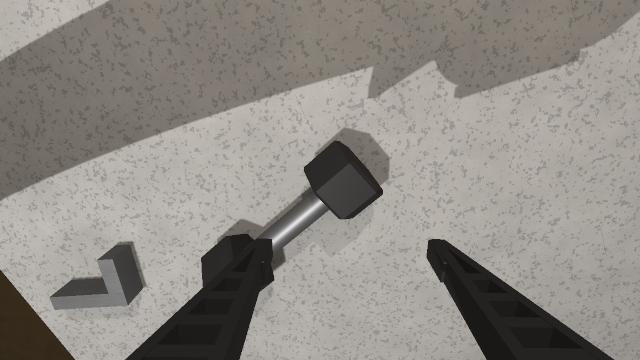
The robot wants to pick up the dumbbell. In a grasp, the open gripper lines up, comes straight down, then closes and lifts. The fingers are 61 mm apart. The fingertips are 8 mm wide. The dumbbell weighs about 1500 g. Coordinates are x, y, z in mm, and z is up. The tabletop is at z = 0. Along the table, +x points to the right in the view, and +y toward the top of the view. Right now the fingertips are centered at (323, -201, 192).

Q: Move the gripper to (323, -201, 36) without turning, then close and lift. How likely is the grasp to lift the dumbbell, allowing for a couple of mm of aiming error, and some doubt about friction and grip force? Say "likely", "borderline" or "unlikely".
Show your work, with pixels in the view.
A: Open fingertips: (300, 155) and (370, 155)
Their height above the table: 36 mm
Way in: clear.
The fingers overlap it by 24 mm from their tips.
They meet a corner or a slope.
That's too steep for friction to hold.
Answer: unlikely

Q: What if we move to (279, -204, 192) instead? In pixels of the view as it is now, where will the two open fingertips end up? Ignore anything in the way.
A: (163, 253) and (315, 254)

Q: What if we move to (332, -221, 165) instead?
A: (300, 255) and (422, 256)

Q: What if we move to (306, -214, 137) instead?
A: (259, 217) and (364, 218)

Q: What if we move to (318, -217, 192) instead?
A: (263, 281) and (411, 282)

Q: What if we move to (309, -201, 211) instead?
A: (223, 274) and (402, 276)

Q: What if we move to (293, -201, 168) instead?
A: (217, 220) and (346, 220)

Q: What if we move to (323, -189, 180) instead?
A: (275, 209) and (421, 209)

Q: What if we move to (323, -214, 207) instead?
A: (268, 299) and (435, 300)
